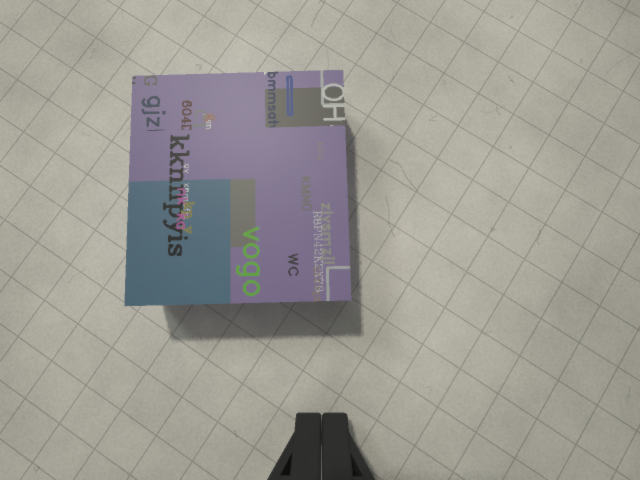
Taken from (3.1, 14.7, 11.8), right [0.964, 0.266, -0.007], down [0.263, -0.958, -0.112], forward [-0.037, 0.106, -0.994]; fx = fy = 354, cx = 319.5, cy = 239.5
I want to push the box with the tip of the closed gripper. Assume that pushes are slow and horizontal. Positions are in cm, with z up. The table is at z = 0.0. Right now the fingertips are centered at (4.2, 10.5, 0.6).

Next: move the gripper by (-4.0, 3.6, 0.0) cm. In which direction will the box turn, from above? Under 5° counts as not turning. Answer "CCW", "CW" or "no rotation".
CW
